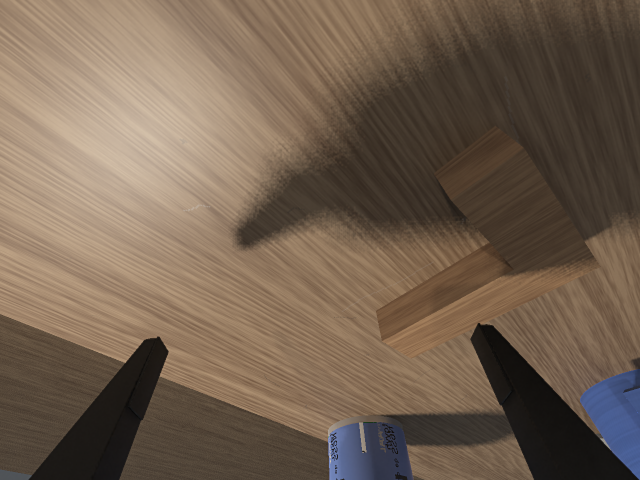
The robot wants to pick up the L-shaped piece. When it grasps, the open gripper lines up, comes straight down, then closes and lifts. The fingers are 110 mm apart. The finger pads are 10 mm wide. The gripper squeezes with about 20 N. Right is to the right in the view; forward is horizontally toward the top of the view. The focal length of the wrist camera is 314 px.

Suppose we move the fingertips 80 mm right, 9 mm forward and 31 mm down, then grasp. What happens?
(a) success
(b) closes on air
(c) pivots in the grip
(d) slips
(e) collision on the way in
a

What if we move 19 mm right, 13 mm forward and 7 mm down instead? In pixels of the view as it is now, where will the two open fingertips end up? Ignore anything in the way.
(213, 304) and (529, 291)

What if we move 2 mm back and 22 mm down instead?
(185, 300) and (450, 289)
